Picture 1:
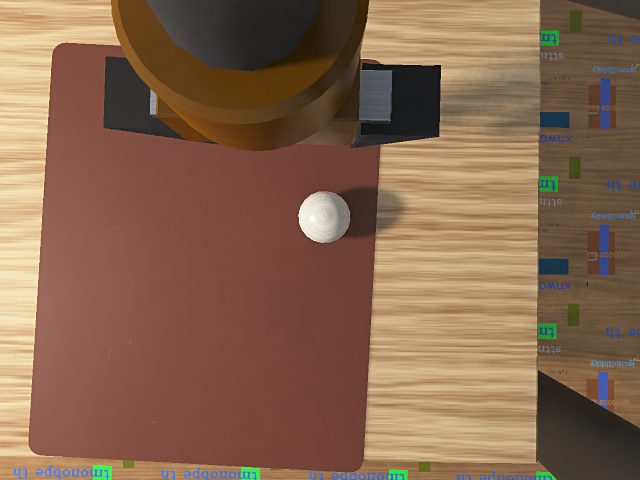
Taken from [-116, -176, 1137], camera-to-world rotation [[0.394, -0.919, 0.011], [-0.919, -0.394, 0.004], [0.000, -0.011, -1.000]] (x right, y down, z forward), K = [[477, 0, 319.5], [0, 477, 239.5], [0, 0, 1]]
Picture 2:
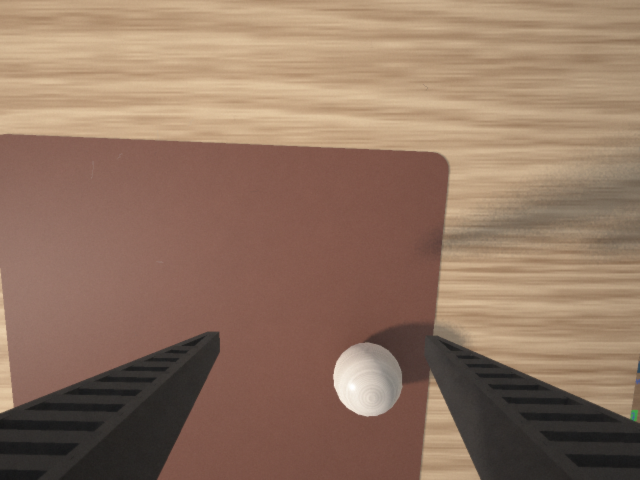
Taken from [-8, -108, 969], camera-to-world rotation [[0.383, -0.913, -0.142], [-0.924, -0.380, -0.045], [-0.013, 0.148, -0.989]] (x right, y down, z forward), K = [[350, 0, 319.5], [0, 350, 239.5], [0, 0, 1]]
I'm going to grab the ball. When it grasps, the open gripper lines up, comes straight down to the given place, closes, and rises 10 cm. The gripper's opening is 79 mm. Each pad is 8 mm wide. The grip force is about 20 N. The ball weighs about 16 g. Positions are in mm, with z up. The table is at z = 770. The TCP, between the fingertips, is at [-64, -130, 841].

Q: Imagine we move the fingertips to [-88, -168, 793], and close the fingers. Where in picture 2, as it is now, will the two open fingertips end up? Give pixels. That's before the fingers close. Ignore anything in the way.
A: [295, 366] and [442, 369]

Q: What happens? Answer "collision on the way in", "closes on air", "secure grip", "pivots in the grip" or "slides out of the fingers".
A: secure grip
